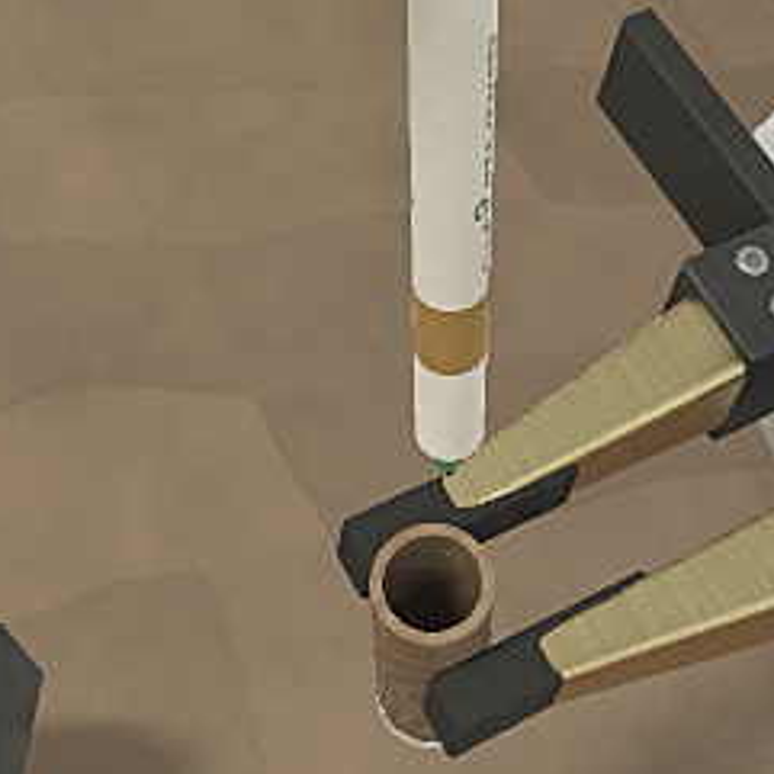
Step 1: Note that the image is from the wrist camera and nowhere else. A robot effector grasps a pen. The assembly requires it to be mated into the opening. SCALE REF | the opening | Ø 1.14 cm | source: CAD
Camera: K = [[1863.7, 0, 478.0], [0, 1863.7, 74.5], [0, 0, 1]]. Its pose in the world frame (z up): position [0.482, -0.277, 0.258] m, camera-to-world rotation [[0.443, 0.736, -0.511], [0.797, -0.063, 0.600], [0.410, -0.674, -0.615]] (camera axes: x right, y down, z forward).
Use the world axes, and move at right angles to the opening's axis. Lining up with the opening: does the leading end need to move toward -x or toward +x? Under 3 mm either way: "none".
+x
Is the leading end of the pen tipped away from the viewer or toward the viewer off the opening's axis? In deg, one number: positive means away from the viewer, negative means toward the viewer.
-7
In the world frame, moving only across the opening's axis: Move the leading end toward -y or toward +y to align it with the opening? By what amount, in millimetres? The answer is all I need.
-y, 4.5 mm
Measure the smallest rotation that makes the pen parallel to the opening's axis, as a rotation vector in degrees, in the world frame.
[3, 5, 3]
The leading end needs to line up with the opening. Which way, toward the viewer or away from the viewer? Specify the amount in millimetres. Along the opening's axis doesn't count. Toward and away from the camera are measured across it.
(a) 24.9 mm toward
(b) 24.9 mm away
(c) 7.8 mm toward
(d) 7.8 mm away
c
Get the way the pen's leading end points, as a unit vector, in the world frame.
[0.11, 0.39, -0.91]
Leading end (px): (449, 473)
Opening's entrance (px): (432, 582)
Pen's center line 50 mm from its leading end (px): (451, 192)
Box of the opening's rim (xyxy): [382, 535, 482, 632]
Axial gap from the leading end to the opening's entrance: 12.8 mm
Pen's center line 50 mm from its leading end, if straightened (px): (454, 245)
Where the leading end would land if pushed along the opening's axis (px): (448, 518)
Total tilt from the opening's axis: 7°
